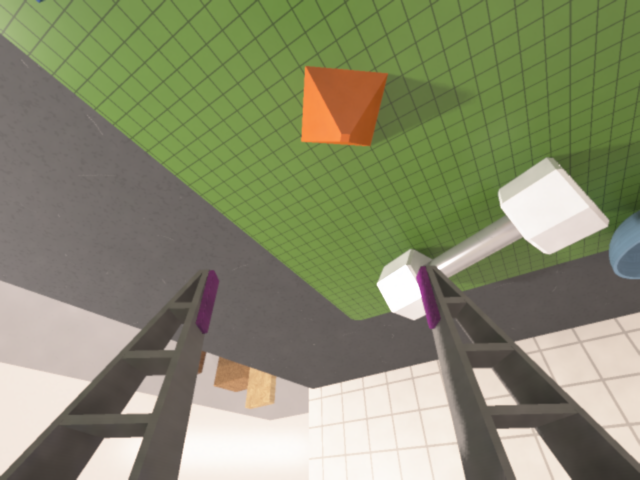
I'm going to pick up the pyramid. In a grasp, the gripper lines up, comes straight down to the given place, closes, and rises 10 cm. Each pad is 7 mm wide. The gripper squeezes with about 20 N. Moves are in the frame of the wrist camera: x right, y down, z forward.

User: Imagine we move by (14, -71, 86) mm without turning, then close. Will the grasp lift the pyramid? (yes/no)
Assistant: no

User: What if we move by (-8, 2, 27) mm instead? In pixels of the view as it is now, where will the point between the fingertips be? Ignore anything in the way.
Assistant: (300, 270)

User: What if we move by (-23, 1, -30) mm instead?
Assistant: (236, 289)
